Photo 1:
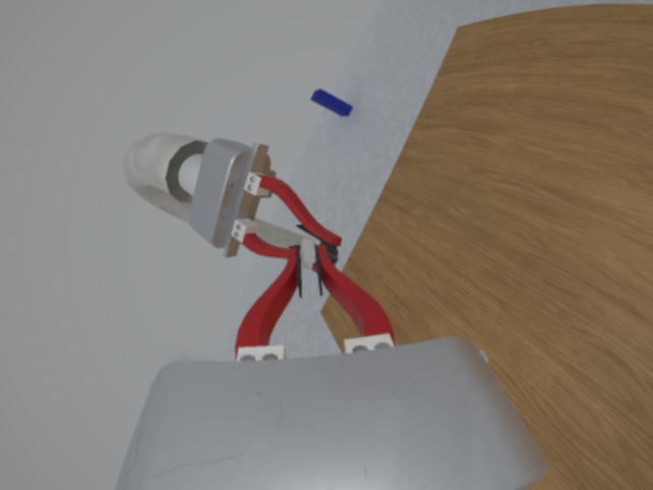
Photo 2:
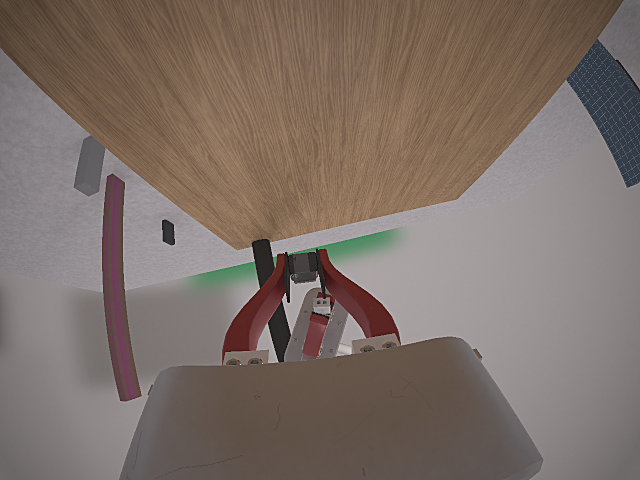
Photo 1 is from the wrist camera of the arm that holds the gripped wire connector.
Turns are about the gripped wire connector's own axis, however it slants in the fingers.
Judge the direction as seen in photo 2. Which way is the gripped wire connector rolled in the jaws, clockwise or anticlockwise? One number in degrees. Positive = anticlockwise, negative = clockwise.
19
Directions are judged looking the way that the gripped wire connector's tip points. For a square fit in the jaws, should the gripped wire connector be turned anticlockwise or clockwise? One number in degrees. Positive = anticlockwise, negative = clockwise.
19
